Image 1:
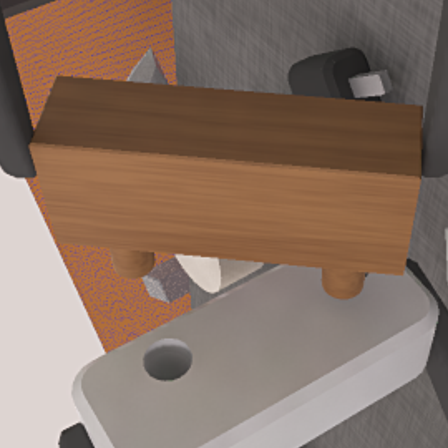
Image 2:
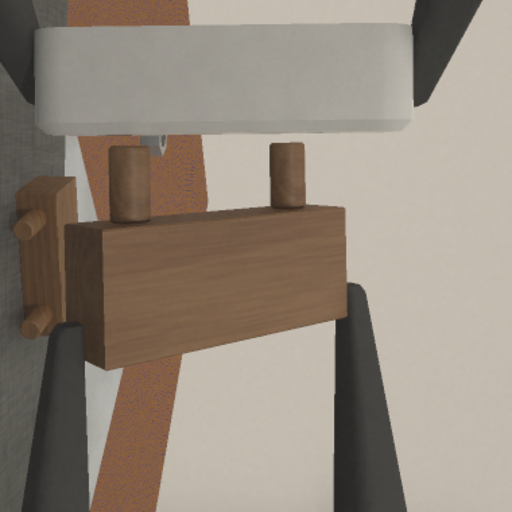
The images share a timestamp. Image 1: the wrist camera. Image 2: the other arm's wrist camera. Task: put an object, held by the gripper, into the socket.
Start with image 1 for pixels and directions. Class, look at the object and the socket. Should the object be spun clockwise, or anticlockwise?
anticlockwise
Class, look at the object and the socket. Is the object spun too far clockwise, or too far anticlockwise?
clockwise
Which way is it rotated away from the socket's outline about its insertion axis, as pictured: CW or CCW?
CW
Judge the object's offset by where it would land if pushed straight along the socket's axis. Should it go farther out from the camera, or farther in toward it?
Farther in toward the camera, 7.5 mm.
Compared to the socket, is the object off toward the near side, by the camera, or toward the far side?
Toward the far side, 7.5 mm.
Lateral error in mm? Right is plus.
-4.6 mm
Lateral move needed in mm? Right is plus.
4.6 mm
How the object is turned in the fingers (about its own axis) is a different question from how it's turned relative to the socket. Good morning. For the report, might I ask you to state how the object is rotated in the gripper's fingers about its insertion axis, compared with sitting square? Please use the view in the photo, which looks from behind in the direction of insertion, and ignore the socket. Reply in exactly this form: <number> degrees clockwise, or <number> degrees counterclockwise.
7 degrees clockwise
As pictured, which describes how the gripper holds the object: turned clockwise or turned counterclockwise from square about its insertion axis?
It's held turned clockwise from square.
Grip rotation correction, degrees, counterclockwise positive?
+7°
